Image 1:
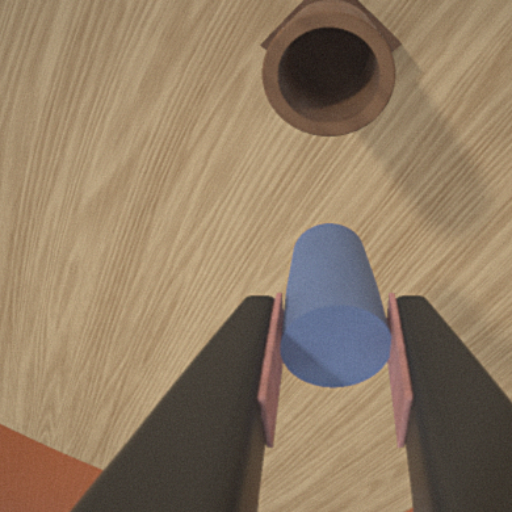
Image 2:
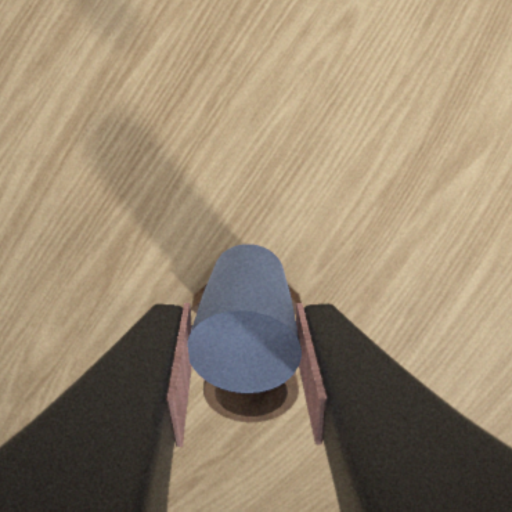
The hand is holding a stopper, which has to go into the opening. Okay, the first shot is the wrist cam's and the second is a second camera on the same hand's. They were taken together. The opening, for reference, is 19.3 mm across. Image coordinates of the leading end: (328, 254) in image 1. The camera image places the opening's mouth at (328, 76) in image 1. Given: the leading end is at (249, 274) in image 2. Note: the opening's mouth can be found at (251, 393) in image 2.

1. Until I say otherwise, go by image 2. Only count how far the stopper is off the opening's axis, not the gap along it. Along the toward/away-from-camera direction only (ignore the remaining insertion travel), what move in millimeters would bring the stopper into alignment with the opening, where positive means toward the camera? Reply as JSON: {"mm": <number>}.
{"mm": -40}

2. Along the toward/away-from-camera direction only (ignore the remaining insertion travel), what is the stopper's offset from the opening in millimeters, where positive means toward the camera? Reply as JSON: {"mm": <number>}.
{"mm": 40}

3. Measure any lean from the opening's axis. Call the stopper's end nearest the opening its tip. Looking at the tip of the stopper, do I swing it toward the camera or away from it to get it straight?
Away

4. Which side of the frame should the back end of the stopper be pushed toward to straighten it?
Right

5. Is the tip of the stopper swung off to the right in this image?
Yes.
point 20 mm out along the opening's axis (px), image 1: (326, 103)
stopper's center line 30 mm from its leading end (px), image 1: (336, 345)
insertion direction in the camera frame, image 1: [0.00, -0.65, 0.76]
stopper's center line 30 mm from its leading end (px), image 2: (244, 351)
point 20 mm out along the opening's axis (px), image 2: (254, 443)
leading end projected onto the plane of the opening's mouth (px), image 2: (248, 270)
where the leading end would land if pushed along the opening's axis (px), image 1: (328, 250)
